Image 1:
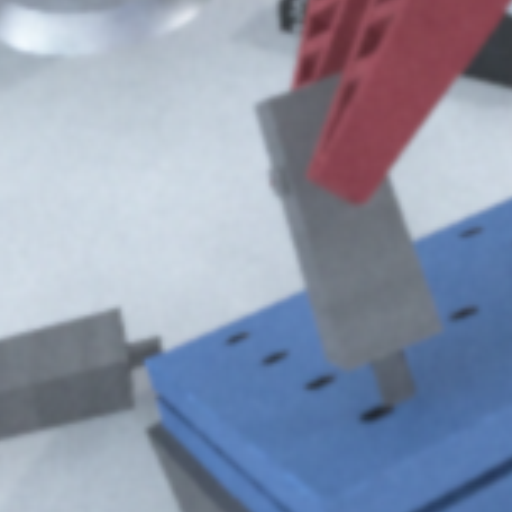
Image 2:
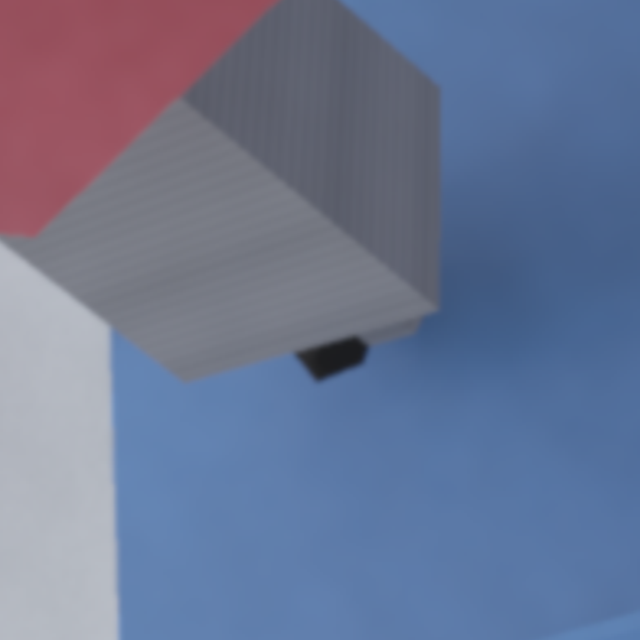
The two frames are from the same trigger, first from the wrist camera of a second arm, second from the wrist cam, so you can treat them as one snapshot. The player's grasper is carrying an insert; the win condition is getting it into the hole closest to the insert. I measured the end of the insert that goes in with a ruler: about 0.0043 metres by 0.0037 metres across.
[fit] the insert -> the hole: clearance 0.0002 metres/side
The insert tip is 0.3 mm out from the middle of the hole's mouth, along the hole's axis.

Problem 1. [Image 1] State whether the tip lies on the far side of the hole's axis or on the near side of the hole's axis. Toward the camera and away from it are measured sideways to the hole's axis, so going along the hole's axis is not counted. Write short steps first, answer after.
Image 1: tip at (400, 398), hole at (376, 413)
Image 2: tip at (394, 304), hole at (335, 330)
Let g be the gap along the axis, d the offset away from image 1's camera, and s the offset to the right in image 1
s ≈ 3.1 mm
In image 1 it looks 0.5 mm out along the axis: 0.95 g + 0.3 d = 0.5
In image 2 it looks -2.3 mm across the axis (down is positive): -0.88 d - 0.48 s = -2.3
Solving: g = 0.2 mm, d = 0.9 mm
=> far side
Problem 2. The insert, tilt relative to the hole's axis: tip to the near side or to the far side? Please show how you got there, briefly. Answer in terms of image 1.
If it were straight, the insert would be seen about 73° from end-on
It's seen about 78° from end-on
Its back end leans 78 - 73 = 5° to the far side, so its tip points to the near side
=> near side
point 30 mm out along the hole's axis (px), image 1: (296, 156)
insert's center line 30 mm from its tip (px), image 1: (319, 143)
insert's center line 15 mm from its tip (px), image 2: (174, 125)
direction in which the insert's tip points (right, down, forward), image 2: [0.70, 0.53, 0.48]
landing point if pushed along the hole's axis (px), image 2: (398, 306)
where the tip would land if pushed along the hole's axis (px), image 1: (401, 401)
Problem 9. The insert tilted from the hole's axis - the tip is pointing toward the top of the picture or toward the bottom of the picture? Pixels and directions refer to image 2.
down
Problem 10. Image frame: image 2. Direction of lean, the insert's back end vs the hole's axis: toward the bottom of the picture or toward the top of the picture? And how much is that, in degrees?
up, 4 degrees
